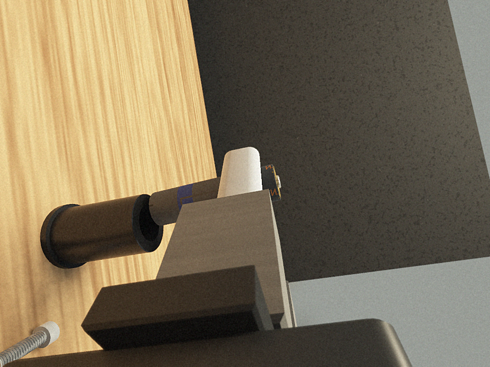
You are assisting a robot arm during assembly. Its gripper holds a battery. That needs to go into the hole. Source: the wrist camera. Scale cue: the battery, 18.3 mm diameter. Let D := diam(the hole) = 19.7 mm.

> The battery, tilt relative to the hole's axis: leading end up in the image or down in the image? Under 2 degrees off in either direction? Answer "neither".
Down

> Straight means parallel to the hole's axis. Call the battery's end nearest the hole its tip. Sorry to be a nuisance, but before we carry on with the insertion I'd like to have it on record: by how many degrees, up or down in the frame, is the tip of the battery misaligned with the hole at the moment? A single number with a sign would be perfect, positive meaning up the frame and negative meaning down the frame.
-3°

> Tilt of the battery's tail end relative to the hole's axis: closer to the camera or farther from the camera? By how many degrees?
Closer, 2 degrees

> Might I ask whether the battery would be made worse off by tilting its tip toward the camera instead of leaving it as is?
No

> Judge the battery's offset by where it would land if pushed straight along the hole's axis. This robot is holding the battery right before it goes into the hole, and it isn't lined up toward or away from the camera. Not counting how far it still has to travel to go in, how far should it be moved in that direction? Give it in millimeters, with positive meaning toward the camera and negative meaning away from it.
+1.9 mm

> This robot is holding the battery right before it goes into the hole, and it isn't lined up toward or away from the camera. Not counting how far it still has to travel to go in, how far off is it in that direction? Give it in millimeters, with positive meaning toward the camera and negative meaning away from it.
-1.9 mm
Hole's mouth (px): [149, 222]
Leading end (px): [158, 209]
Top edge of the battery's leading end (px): [155, 192]
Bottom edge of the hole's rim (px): [152, 240]
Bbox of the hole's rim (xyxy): [139, 204, 159, 241]
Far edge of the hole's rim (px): [158, 220]
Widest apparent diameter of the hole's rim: 37 px
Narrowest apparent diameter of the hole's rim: 20 px
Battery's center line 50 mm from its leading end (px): [248, 188]
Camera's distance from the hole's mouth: 14.4 cm
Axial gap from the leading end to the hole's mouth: 4.7 mm
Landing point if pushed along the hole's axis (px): [150, 210]
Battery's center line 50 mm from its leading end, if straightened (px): [249, 193]
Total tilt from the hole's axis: 3 degrees
